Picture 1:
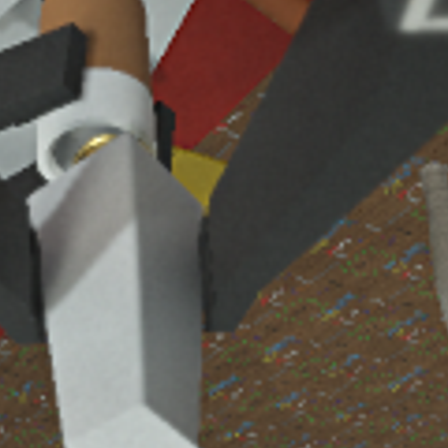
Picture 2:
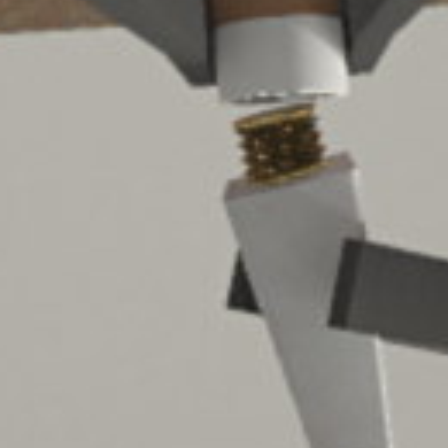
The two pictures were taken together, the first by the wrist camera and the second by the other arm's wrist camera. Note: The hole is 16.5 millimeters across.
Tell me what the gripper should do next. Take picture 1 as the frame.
Tilt the held table leg's tail end 13° away from the camera, pivoting on its tip. Shift the held table leg 3 mm left. Then guide it straight in.
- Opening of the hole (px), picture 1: [96, 158]
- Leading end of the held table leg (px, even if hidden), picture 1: [114, 166]
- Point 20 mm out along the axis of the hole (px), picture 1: [98, 244]
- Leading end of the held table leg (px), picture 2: [273, 112]
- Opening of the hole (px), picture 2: [283, 98]
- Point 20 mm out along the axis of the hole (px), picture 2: [291, 213]
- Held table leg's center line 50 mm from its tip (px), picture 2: [335, 372]
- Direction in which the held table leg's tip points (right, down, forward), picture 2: [-0.24, -0.97, 0.04]
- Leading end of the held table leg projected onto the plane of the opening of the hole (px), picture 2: [272, 100]
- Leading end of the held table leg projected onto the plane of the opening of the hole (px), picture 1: [113, 158]
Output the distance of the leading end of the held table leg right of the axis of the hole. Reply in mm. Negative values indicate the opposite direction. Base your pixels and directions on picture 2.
-2
